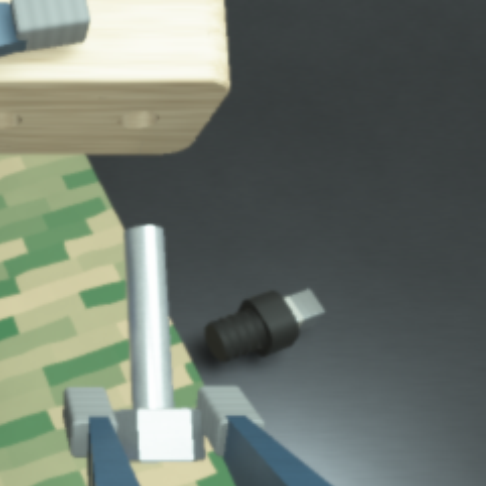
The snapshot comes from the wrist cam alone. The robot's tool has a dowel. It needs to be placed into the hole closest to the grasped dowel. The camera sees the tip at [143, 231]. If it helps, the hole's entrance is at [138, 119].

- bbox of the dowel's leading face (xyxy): [123, 225, 163, 237]
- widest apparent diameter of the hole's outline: 41 px
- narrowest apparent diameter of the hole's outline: 17 px
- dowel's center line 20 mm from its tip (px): [148, 320]
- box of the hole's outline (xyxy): [118, 111, 158, 128]
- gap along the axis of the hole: 29.2 mm
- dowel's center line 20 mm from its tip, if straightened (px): [147, 320]
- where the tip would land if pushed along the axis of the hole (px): [137, 108]
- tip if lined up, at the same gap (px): [143, 239]
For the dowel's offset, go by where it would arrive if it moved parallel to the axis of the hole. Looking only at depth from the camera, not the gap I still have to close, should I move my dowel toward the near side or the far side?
Toward the far side.
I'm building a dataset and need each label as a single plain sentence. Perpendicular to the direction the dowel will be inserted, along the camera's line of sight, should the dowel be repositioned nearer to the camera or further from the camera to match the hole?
It should be repositioned further from the camera.
